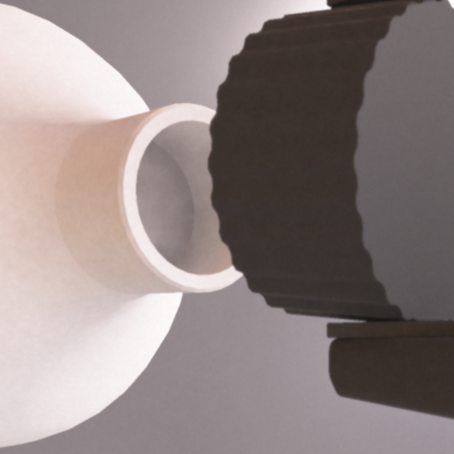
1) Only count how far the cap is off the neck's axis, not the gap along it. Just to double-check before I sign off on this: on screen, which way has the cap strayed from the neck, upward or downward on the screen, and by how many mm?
Upward, 1.3 mm
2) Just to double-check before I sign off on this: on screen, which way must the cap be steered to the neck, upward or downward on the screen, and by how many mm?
Downward, 1.3 mm
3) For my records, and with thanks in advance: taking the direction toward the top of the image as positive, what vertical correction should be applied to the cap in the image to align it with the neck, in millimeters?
-1.3 mm
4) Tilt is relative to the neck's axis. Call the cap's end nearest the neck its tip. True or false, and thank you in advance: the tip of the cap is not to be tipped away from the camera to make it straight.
False
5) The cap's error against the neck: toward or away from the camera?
Toward
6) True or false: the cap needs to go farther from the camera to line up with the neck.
True
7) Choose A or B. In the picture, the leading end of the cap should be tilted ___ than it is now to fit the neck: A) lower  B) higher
A
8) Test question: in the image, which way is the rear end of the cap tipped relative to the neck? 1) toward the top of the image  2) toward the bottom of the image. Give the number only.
2
